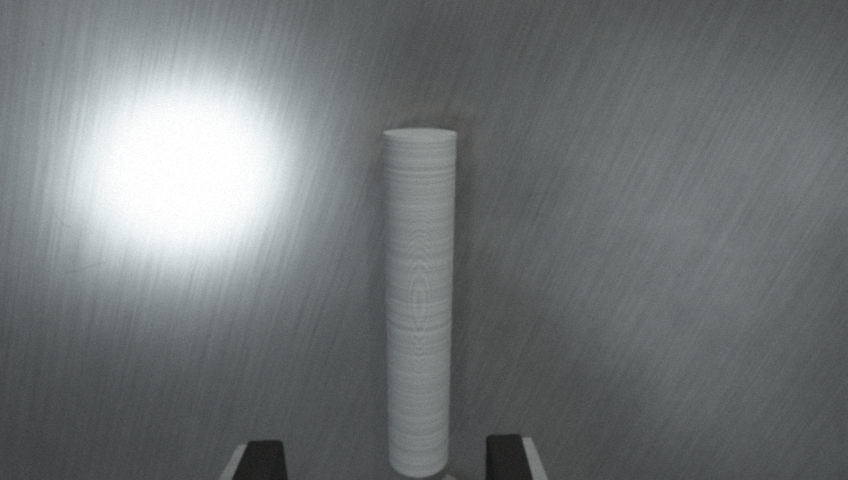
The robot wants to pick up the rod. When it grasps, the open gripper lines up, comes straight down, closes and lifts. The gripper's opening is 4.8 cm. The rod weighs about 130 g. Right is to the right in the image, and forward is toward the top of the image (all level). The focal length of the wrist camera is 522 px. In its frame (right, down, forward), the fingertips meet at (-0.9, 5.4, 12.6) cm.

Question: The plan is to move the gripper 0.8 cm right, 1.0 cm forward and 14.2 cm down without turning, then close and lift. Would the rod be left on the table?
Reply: No

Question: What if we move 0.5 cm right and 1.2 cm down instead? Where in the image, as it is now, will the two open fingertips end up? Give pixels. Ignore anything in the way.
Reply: (315, 433) and (497, 428)

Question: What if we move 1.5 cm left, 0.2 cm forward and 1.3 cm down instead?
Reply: (241, 425) and (423, 421)
